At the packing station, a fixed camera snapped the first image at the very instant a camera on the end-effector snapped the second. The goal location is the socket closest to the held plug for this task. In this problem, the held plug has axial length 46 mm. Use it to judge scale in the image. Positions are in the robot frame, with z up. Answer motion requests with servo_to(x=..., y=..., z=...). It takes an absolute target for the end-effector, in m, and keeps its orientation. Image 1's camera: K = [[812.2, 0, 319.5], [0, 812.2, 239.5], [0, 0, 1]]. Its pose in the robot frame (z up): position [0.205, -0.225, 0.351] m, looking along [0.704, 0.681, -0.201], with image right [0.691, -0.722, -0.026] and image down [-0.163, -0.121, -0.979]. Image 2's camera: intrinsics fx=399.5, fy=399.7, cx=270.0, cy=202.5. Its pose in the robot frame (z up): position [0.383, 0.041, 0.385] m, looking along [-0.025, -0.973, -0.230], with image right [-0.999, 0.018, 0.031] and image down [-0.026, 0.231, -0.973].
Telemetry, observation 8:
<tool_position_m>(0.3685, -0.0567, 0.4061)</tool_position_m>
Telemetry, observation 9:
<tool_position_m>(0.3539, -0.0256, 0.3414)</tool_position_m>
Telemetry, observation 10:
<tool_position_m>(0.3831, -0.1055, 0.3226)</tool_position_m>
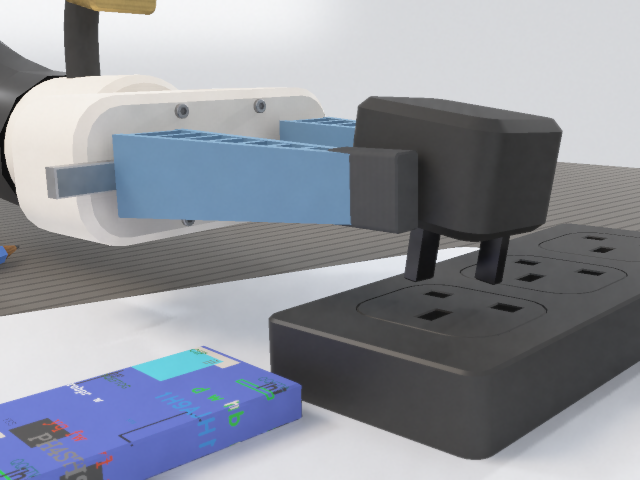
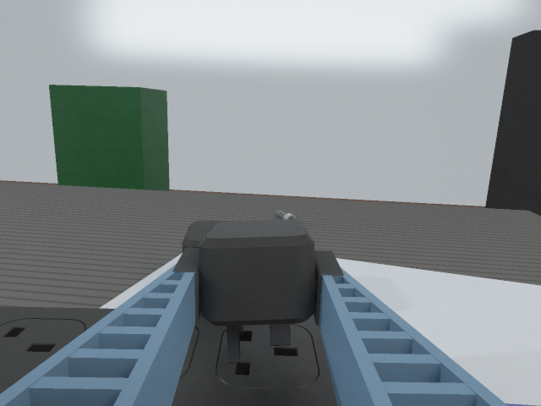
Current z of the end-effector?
0.3226 m
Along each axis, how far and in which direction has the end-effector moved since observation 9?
(0.0292, -0.0799, -0.0188)
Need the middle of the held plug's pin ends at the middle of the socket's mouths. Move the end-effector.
servo_to(x=0.3803, y=-0.1125, z=0.3151)
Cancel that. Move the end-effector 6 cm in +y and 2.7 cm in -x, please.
servo_to(x=0.3561, y=-0.0455, z=0.3226)
